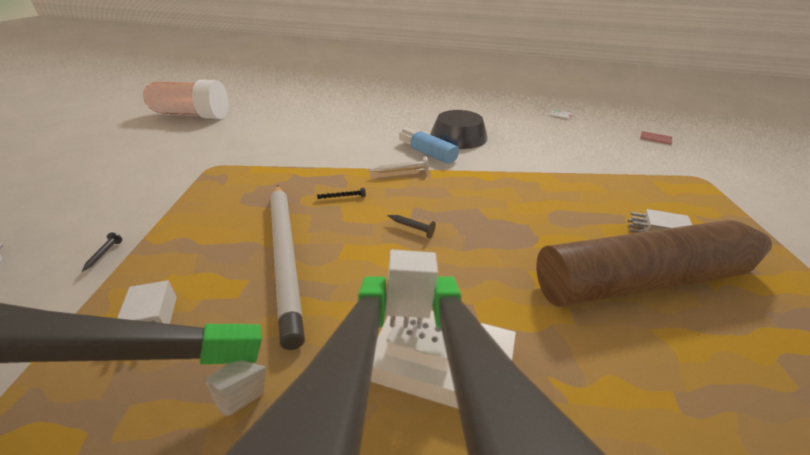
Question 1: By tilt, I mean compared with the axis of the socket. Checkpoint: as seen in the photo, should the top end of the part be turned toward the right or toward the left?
left
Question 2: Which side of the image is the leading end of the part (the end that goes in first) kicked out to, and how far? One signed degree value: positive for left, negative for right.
5°
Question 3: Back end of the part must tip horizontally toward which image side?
Left
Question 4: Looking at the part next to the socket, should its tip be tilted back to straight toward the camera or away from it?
Its tip should be tilted back away from the camera.
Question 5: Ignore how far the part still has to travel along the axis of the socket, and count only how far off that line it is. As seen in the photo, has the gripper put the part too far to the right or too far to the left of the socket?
It has put it too far to the left.
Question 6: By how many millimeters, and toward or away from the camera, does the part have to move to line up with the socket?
1.6 mm toward the camera.
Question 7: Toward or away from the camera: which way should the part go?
Toward the camera
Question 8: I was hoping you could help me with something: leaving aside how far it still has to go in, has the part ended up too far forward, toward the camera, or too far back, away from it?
back
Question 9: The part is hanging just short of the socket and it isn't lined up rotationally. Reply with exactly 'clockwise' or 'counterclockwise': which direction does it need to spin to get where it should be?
clockwise
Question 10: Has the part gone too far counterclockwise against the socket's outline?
Yes
